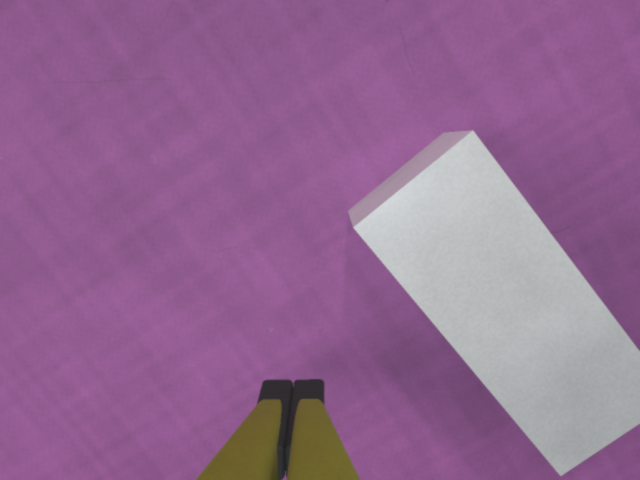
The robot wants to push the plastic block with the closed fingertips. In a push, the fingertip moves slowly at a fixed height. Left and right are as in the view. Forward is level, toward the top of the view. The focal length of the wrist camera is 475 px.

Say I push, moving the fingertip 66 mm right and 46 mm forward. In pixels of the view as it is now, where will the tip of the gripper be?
(546, 230)

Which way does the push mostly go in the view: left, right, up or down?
right

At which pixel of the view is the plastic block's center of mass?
(500, 298)

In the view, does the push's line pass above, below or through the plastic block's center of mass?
Above it

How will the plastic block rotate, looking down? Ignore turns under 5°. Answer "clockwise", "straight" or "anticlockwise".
clockwise

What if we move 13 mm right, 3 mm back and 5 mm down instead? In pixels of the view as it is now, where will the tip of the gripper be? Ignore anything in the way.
(340, 392)
